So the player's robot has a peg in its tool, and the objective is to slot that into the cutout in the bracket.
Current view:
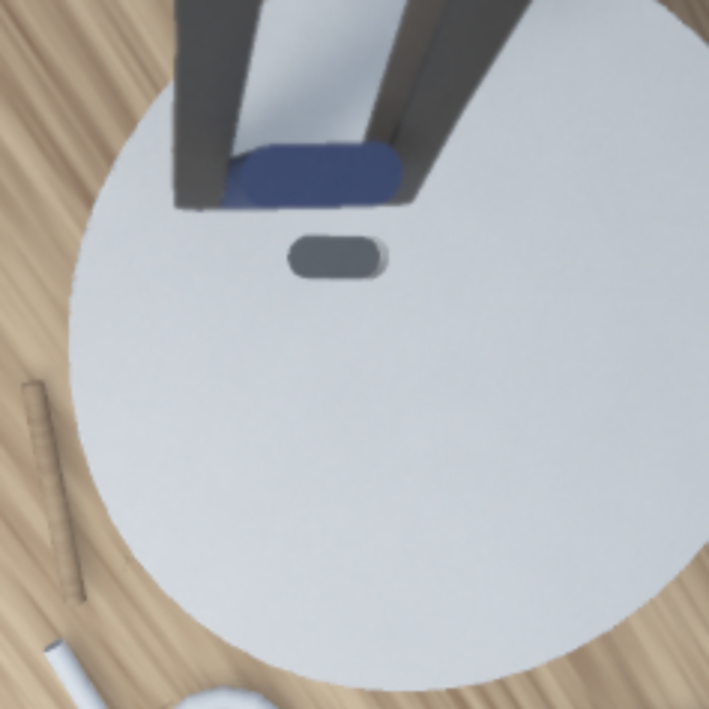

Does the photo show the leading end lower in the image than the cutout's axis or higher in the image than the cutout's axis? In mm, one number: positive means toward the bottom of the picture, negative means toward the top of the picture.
-9
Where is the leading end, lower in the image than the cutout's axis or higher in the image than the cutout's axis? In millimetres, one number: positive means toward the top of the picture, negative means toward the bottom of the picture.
9
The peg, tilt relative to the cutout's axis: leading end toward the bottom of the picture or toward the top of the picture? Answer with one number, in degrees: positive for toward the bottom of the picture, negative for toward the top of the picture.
-1.6
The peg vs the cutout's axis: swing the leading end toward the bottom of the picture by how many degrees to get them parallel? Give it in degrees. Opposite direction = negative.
1.6
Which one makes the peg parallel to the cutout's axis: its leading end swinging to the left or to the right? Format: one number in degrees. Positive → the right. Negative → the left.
-0.4
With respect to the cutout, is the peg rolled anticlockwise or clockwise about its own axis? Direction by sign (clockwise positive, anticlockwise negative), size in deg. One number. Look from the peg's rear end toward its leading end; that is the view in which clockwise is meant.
-2.3
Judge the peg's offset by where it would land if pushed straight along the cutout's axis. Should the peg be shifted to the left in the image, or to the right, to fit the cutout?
It should be shifted to the right.
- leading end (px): x=229, y=190
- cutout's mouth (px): x=338, y=257
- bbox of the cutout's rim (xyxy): [288, 234, 389, 280]
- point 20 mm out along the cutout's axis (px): x=368, y=257
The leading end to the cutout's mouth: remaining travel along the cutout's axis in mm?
Unclear when looking along the axis: roughly 6 to 27 mm. A side view would settle it.
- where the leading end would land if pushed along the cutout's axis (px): x=222, y=193
